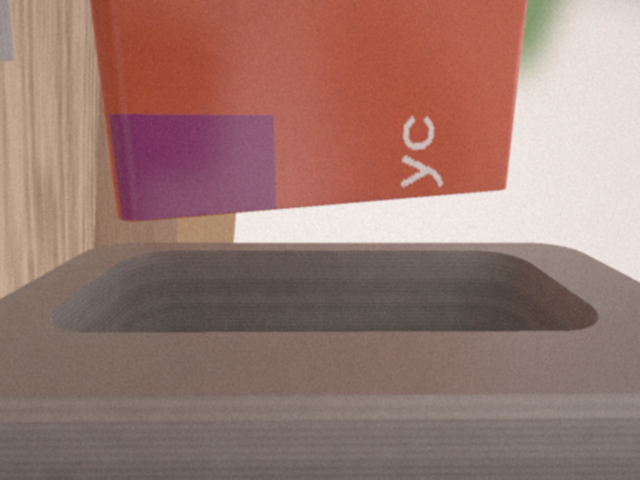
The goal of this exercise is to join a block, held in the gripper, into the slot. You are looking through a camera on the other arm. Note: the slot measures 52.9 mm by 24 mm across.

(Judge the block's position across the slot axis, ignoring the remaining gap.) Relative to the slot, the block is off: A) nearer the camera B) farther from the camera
B
